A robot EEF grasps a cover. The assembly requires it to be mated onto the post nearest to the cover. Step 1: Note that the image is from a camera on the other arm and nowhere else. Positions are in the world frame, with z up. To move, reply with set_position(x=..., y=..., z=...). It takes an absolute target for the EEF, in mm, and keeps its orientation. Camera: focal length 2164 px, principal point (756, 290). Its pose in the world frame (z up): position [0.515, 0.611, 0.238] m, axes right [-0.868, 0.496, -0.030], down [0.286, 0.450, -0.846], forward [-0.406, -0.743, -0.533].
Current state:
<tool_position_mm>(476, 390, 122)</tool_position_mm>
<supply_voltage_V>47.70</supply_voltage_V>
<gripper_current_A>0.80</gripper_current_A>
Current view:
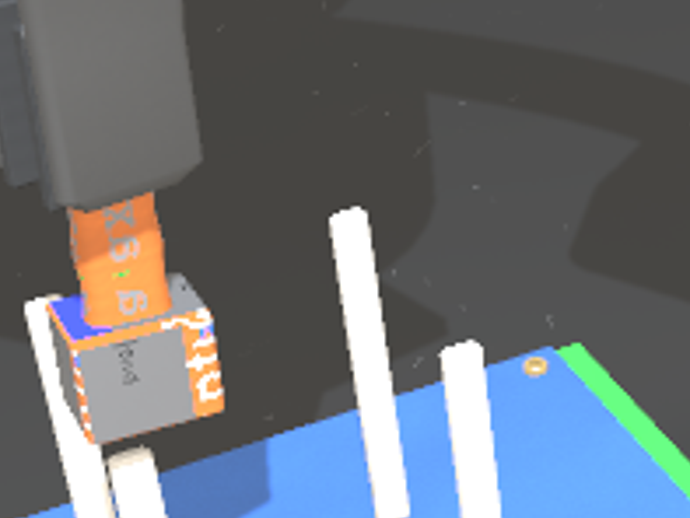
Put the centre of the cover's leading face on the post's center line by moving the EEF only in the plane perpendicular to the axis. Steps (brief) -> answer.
Now at (476, 390, 122)
Move by (3, 1, 0)
x: 476 + 3 = 479
y: 390 + 1 = 391
z: 122 + 0 = 122
Final answer: set_position(x=479, y=391, z=122)
